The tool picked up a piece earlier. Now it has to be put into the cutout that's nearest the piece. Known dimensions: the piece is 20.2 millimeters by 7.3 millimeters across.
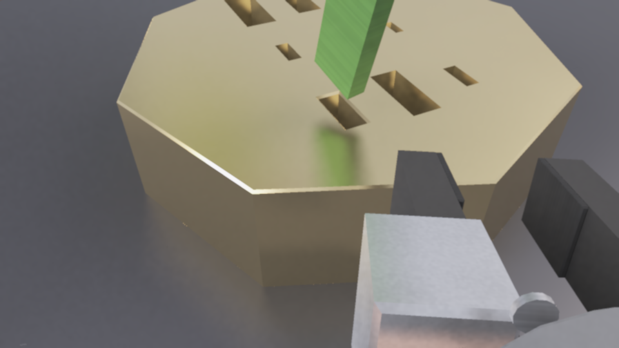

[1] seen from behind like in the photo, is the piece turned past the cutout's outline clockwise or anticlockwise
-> anticlockwise

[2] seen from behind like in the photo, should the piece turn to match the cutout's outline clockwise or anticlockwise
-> clockwise

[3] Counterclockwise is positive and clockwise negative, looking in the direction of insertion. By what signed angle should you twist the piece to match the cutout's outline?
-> -9°

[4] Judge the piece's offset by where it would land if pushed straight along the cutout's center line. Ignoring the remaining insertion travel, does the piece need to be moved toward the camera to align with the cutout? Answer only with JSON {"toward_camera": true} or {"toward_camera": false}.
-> {"toward_camera": true}

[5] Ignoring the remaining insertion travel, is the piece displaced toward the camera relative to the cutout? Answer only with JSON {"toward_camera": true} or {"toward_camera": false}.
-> {"toward_camera": false}

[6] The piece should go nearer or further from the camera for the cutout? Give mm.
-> Nearer, 2.9 mm.

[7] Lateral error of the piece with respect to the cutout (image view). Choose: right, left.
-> Left

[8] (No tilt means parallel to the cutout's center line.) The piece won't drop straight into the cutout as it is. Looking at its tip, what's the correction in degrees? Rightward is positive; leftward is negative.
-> +9°

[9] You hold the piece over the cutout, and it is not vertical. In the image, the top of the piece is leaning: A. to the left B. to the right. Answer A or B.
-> B

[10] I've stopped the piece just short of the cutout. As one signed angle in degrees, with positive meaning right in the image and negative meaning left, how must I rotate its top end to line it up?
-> -9°

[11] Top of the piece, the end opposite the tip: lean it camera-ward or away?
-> Away

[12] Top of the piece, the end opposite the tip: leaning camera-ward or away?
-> Camera-ward
